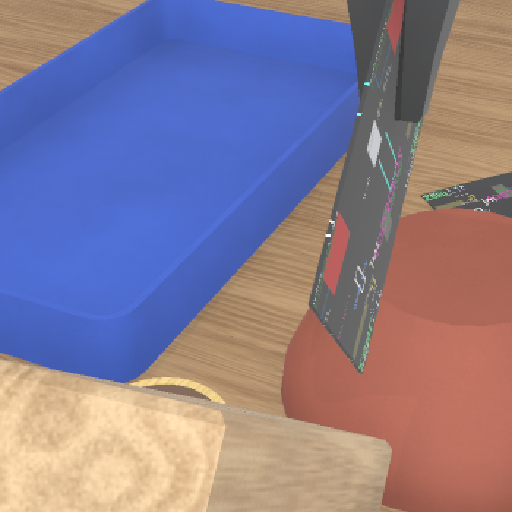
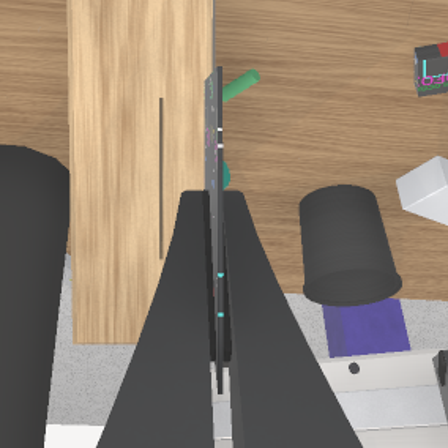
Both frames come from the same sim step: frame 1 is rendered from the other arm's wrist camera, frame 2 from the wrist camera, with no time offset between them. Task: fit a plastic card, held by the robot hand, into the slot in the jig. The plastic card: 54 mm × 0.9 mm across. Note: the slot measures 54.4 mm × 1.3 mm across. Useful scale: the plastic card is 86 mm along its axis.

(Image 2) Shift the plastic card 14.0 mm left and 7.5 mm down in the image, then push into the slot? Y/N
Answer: No. Swing the plastic card's back end 8.0° down in the image, pivoting on its tip. Then make that move, and guide it straight in.
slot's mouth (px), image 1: [243, 411]
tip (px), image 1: [338, 343]
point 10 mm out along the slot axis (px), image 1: [254, 360]
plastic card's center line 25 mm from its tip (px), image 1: [366, 229]
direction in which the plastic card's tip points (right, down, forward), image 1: [-0.24, 0.93, -0.30]
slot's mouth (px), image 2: [161, 179]
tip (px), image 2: [205, 170]
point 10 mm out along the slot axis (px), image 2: [160, 188]
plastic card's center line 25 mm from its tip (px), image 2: [208, 181]
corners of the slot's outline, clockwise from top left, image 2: [159, 101], [163, 101], [163, 256], [159, 256]
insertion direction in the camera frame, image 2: [0.00, -0.09, 1.00]
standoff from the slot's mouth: 17.1 mm
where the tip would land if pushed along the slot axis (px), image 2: [203, 157]
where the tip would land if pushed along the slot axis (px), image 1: [319, 428]
